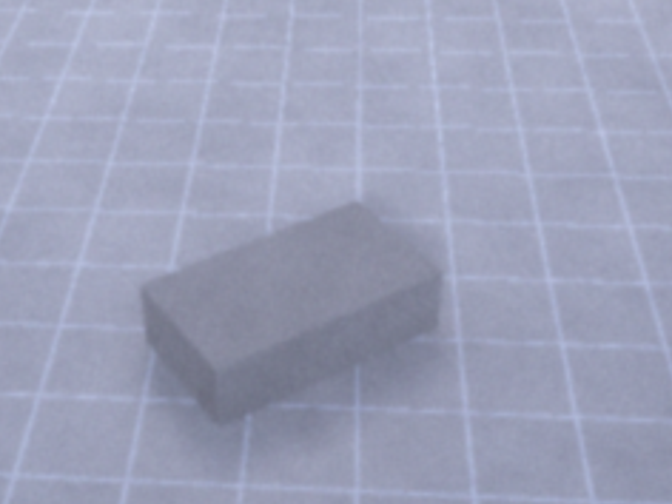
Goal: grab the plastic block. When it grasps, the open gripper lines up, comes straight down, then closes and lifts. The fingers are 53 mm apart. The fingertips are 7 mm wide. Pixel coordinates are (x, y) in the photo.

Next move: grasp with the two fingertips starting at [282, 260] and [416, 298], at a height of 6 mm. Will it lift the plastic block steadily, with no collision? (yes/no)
no
